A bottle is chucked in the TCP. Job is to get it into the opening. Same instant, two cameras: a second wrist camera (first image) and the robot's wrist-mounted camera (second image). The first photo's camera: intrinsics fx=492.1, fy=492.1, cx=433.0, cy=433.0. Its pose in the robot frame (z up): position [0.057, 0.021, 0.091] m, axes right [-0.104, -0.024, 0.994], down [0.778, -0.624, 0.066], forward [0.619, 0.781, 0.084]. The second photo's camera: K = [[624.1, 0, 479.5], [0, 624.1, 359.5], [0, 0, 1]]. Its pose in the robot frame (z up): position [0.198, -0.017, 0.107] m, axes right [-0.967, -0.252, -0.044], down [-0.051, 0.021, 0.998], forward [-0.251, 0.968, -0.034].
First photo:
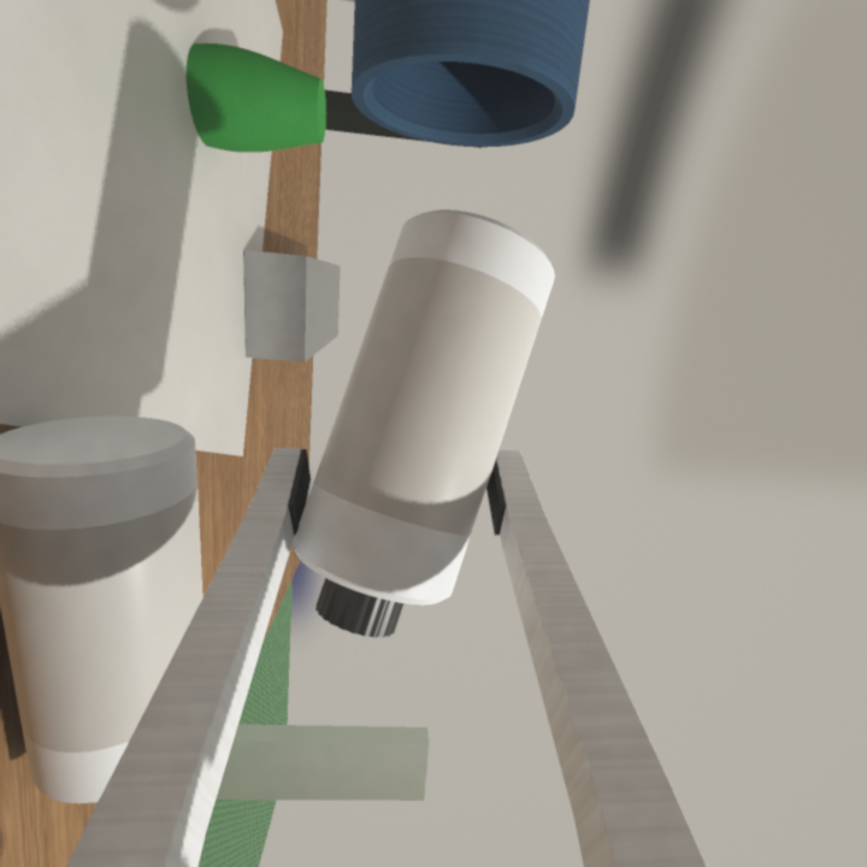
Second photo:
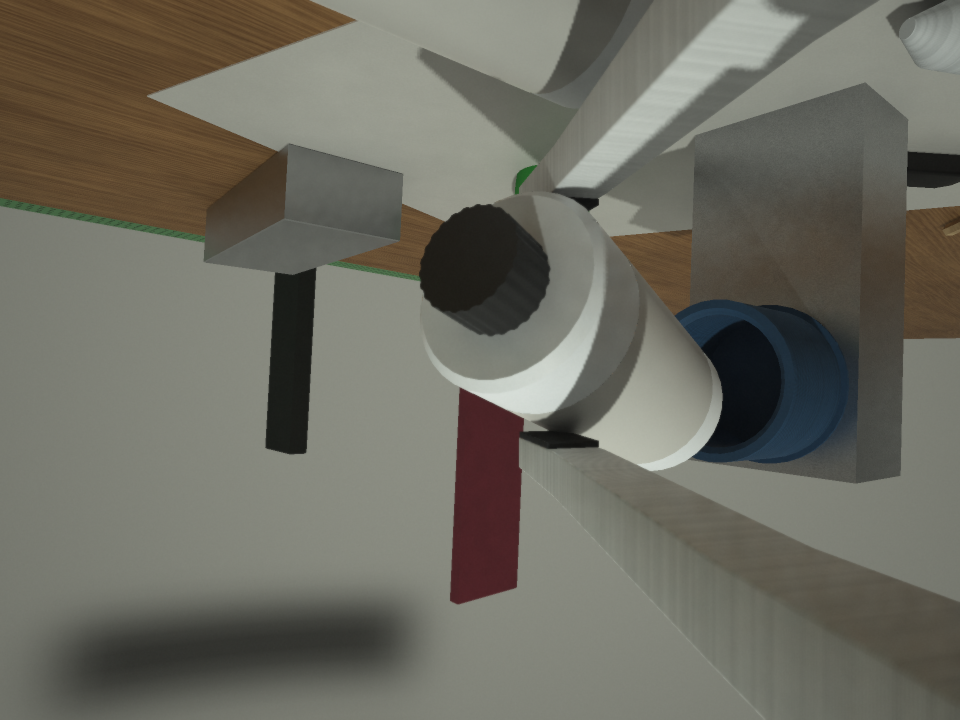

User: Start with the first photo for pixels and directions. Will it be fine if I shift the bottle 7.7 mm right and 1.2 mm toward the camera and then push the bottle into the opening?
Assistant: Not yet. That move goes the wrong way. Swing the bottle's rear end 13 degrees right and 18 degrees away from the camera, pivoting on its leading end. Shift the bottle 7.7 mm left and 1.2 mm toward the camera. Then slide it straight in.
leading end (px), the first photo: x=478, y=252
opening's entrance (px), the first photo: x=462, y=110
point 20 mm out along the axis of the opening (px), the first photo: x=454, y=197
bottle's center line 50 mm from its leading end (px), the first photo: x=419, y=429
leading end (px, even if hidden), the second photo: x=651, y=402
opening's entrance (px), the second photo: x=711, y=380
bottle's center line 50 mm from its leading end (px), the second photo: x=583, y=349
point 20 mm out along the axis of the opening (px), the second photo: x=677, y=378
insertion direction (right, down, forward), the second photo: [0.78, 0.06, 0.63]
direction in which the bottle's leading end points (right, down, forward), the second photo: [0.54, 0.31, 0.78]
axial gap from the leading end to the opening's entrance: 32.8 mm
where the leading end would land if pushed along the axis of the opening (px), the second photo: x=710, y=403
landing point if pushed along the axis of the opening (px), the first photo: x=492, y=114

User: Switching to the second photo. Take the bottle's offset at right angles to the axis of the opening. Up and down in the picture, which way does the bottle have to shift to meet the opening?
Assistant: Up

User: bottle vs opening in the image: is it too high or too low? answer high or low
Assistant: low
